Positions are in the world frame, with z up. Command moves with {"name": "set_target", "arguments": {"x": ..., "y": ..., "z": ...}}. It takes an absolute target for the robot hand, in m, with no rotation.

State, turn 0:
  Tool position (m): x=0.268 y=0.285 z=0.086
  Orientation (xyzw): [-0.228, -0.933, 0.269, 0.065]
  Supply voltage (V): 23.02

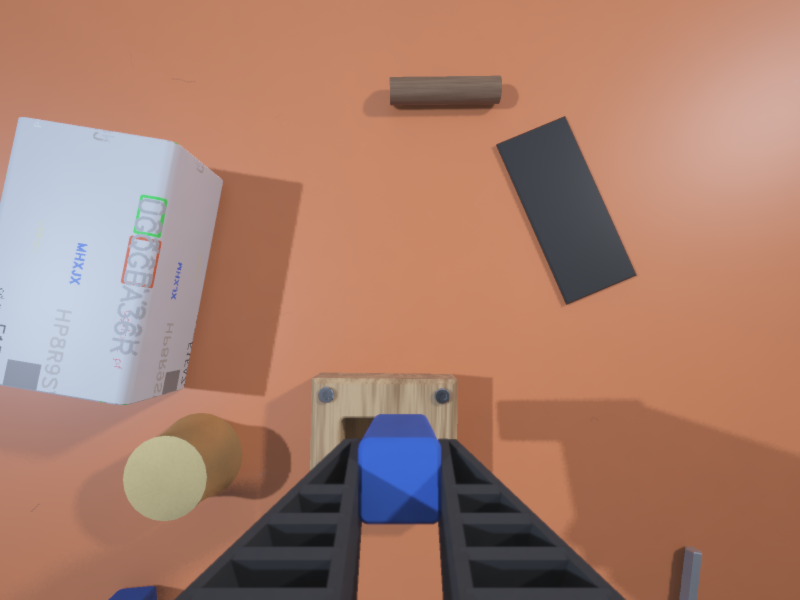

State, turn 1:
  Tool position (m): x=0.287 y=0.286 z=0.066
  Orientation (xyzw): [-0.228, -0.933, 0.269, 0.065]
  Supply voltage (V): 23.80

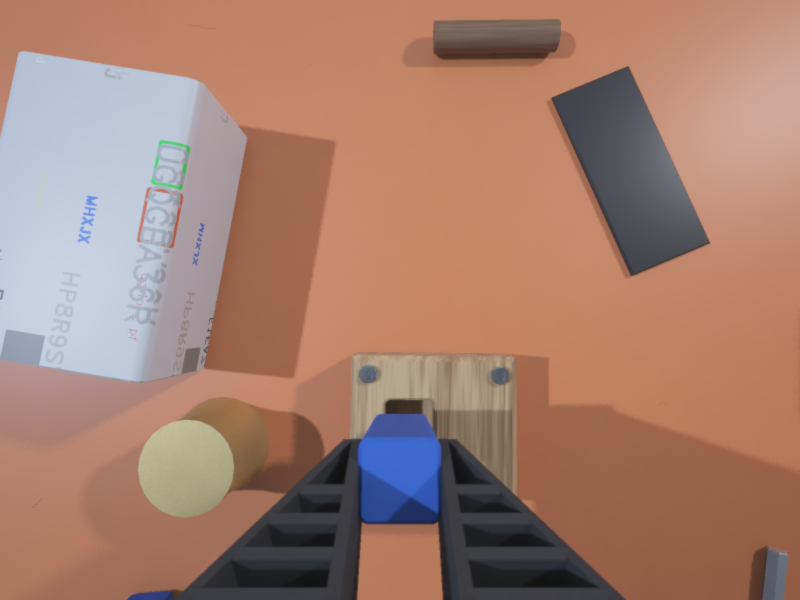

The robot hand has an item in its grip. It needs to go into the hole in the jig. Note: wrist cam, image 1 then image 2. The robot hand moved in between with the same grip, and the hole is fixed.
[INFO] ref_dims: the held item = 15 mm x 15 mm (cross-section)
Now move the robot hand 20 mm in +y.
{"name": "set_target", "arguments": {"x": 0.287, "y": 0.306, "z": 0.066}}
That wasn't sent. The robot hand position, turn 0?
x=0.268 y=0.285 z=0.086
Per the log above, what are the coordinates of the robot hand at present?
x=0.287 y=0.286 z=0.066
